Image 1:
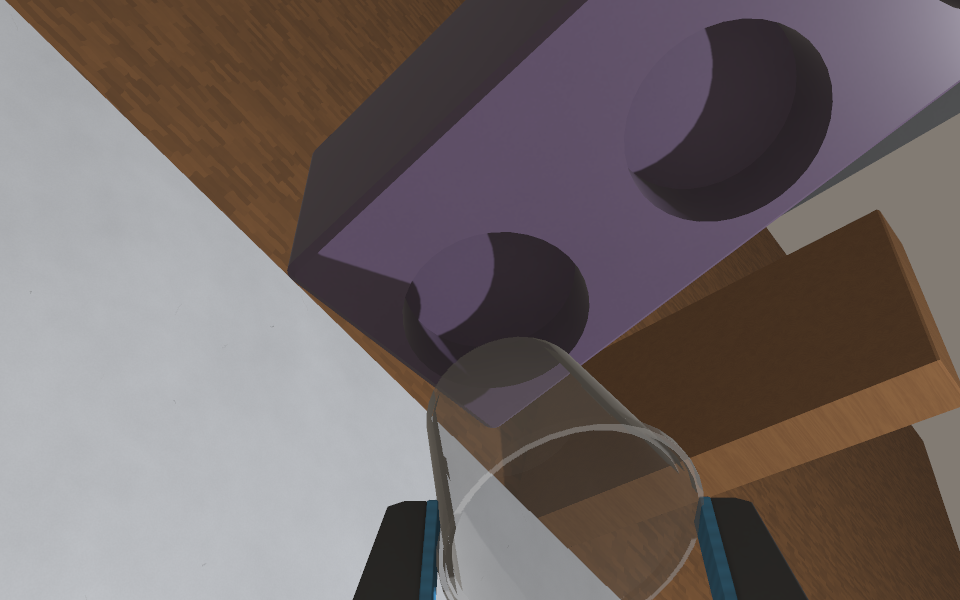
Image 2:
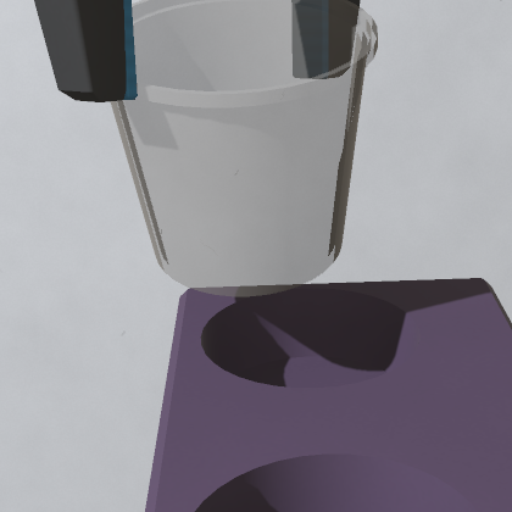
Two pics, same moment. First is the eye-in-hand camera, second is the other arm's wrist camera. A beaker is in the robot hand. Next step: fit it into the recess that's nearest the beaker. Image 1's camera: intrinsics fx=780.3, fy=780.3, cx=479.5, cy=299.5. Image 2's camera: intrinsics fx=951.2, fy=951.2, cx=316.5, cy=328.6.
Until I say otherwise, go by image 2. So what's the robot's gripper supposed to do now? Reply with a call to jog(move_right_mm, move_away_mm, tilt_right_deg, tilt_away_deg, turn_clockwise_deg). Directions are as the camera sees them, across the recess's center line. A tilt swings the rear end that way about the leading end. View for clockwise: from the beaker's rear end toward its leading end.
jog(10.6, -8.4, 1, 12, 0)
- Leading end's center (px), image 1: (507, 410)
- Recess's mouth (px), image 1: (496, 315)
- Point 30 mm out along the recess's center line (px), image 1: (515, 410)
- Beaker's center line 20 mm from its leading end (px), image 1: (539, 470)
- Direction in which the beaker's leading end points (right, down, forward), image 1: [-0.25, -0.42, 0.87]
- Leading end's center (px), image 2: (248, 241)
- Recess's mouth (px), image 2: (310, 332)
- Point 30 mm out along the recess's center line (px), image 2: (307, 171)
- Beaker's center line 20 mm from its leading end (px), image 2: (241, 140)
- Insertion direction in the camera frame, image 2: [0.01, 0.89, 0.45]
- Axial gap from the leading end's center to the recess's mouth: 15 mm
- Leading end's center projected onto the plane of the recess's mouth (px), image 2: (252, 314)
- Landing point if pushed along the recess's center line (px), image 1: (499, 365)

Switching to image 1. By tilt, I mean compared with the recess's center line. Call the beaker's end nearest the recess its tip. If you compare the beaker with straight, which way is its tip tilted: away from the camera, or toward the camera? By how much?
Away from the camera, 5.3 degrees

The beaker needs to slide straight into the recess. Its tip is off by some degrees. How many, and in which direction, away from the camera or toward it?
5.3 degrees, away from the camera.
